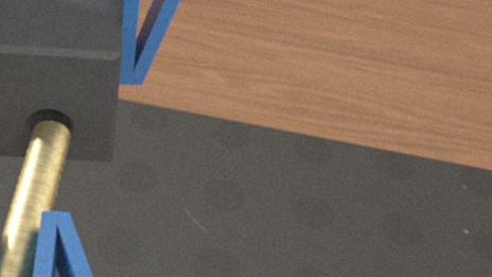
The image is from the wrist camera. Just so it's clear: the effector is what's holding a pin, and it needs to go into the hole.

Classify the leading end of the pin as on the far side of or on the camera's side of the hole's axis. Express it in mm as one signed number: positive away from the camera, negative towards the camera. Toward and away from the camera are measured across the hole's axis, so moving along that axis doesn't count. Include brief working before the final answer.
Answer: Tip at (53, 131), hole at (49, 126)
Gap along the axis ≈ 2.6 mm
Pushed straight in, it lands at (54, 120)
Its miss has a component of 6.1 px towards the camera
Scale that way ≈ 3.85 px/mm
Offset = 6.1 / 3.85 = 1.6 mm
So: -1.6
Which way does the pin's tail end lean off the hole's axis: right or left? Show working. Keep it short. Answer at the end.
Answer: Tip at (53, 131)
20 mm back along its center line: (26, 224)
If it were straight, that would be at (43, 223)
The difference has a component of 16.4 px left
At about 6.33 px/mm, that's 16.4 / 6.33 = 2.6 mm
Its tail end leans asin(2.6 / 20) = 7° that way, so its tip points right
So: Left
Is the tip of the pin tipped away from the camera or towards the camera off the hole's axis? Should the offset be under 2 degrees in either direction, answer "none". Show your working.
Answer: Tip at (53, 131)
20 mm back along its center line: (26, 224)
If it were straight, that would be at (43, 223)
The difference has a component of 3.5 px away from the camera
At about 3.66 px/mm, that's 3.5 / 3.66 = 1.0 mm
Its tail end leans asin(1.0 / 20) = 3° that way, so its tip points towards the camera
So: Towards
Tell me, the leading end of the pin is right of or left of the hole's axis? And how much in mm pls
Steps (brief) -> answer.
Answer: Tip at (53, 131), hole at (49, 126)
Gap along the axis ≈ 2.6 mm
Pushed straight in, it lands at (54, 120)
Its miss has a component of 3.8 px right
Scale that way ≈ 5.61 px/mm
Offset = 3.8 / 5.61 = 0.7 mm
So: Right, 0.7 mm
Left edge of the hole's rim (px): (28, 123)
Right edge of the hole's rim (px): (70, 128)
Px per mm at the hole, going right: 5.6
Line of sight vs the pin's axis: 50 degrees
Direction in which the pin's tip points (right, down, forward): [0.14, -0.79, 0.60]
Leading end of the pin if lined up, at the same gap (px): (48, 136)
